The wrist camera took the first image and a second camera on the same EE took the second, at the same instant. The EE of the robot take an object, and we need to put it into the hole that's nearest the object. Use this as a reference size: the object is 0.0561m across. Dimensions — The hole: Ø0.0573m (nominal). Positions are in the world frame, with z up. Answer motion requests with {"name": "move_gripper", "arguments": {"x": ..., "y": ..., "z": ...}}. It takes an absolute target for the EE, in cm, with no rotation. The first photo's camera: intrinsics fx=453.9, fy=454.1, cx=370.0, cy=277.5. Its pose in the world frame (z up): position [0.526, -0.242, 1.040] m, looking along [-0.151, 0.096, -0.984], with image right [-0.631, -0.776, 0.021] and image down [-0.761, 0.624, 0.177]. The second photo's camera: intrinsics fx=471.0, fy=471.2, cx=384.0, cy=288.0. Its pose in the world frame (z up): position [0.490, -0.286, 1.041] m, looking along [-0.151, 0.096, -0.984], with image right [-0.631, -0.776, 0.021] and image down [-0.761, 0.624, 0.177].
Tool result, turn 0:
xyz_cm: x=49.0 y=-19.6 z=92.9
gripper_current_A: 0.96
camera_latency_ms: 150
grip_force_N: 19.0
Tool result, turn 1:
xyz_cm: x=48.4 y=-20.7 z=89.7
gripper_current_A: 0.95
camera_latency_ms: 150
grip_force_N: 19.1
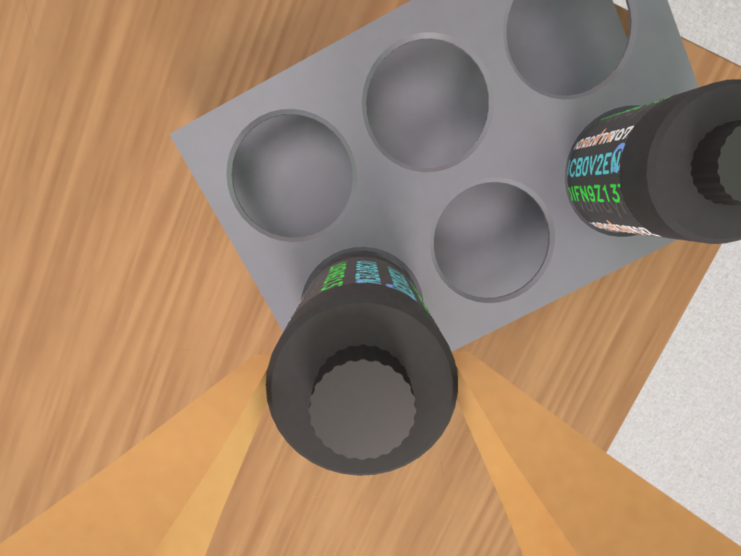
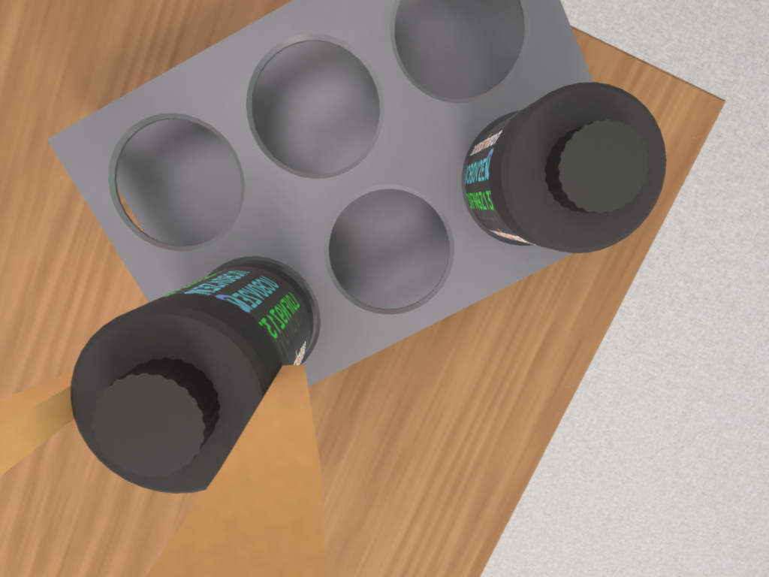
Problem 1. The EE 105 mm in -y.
{"name": "move_gripper", "arguments": {"x": 48.4, "y": -31.2, "z": 89.7}}
